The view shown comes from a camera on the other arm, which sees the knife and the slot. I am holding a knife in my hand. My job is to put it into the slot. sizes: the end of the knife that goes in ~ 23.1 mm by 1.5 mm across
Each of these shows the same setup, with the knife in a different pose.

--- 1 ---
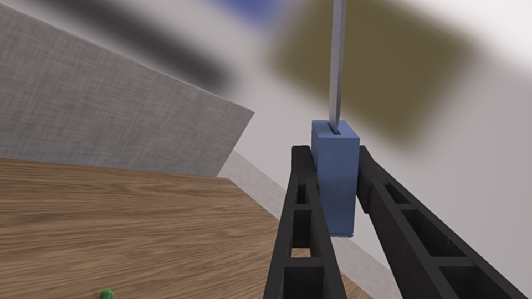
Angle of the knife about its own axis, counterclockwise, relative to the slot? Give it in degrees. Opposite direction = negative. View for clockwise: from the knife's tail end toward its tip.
0
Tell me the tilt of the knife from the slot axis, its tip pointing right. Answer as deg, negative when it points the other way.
0
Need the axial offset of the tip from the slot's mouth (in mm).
0.1 mm

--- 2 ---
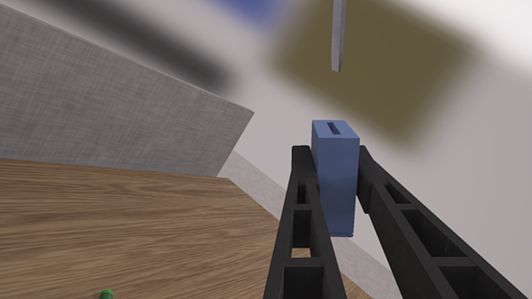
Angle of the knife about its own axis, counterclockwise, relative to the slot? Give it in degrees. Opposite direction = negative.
0
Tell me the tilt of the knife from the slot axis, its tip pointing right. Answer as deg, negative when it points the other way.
0
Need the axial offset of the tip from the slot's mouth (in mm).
22.1 mm

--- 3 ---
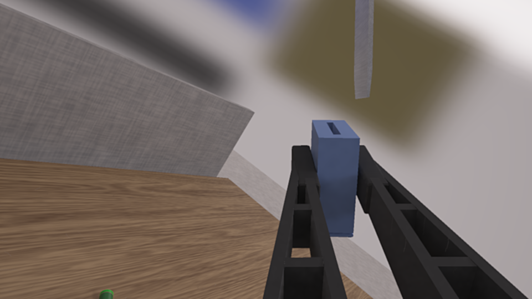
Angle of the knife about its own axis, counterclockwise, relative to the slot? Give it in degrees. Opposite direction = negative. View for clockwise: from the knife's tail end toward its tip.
0
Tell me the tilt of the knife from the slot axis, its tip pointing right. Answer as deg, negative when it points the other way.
2
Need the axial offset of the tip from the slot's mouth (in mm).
13.4 mm

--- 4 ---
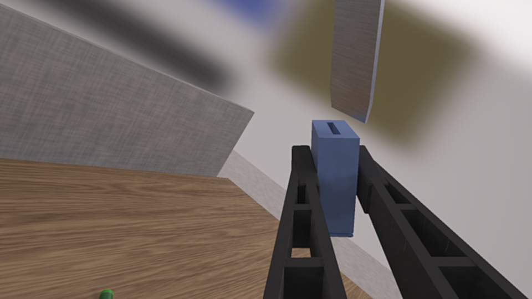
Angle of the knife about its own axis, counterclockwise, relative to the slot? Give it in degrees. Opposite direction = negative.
30
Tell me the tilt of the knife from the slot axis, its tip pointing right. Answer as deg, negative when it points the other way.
-1
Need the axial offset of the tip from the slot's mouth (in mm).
5.6 mm

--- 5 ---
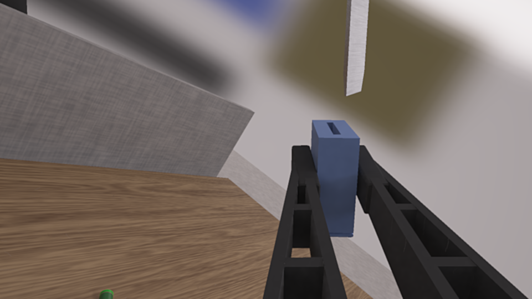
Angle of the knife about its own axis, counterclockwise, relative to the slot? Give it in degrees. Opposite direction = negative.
-26
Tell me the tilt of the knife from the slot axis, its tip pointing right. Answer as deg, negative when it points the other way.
0
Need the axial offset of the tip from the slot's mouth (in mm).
13.6 mm

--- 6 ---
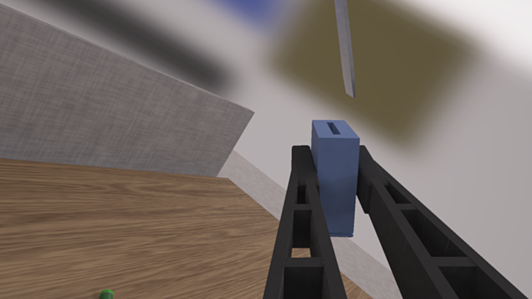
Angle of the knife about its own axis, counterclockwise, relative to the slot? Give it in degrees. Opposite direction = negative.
-1
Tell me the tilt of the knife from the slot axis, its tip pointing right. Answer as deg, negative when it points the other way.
10
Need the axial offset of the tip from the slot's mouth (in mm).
11.5 mm
